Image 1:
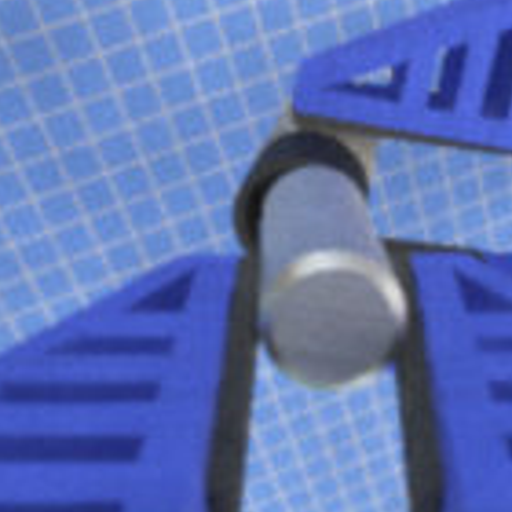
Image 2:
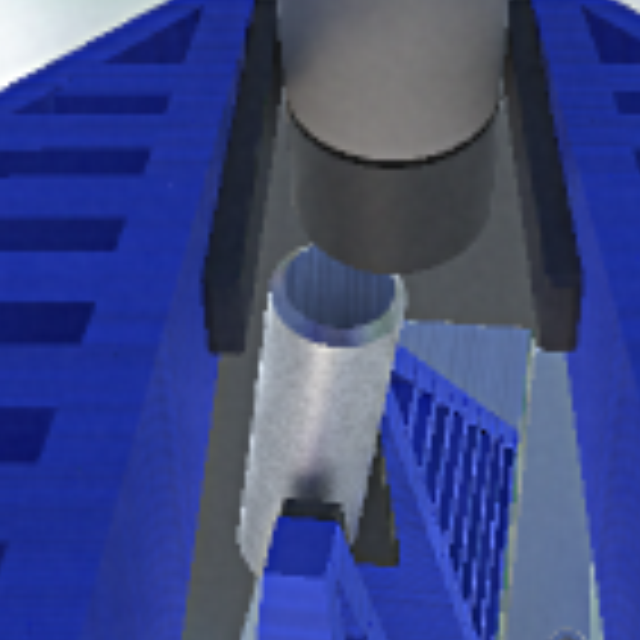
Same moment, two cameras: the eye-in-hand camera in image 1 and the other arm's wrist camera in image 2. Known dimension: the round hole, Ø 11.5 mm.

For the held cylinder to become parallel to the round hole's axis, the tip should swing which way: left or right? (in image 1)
Right
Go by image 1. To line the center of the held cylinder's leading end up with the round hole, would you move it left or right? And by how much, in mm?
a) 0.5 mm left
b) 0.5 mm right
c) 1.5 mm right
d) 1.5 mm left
d
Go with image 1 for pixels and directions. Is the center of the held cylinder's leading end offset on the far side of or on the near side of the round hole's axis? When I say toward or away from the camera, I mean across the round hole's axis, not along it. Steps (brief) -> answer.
Image 1: tip at (314, 216), round hole at (297, 220)
Image 2: tip at (339, 284), round hole at (393, 191)
Let g be the gap along the axis, d the offset away from image 1's camera, and s the offset to the right in image 1
s ≈ 1.5 mm
In image 1 it looks -1.0 mm out along the axis: 0.37 g + 0.93 d - 0.02 s = -1.0
In image 2 it looks 6.7 mm out along the axis: 0.63 g - 0.11 d + 0.77 s = 6.7
Solving: g = 8.1 mm, d = -4.2 mm
Final answer: Near side
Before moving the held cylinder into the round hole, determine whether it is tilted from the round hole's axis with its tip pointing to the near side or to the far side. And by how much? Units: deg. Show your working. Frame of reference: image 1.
Tip at (314, 216)
30 mm back along its center line: (331, 315)
If it were straight, that would be at (267, 360)
The difference has a component of 60.4 px to the near side
At about 12.62 px/mm, that's 60.4 / 12.62 = 4.8 mm
Its back end leans asin(4.8 / 30) = 9° that way, so its tip points to the far side
Final answer: Far side, 9°
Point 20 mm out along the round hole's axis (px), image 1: (268, 298)
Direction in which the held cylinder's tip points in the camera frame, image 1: [-0.09, -0.30, 0.95]
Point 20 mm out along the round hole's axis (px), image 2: (393, 350)
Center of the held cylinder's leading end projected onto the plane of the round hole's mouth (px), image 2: (336, 215)
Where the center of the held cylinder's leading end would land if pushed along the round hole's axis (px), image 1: (322, 190)
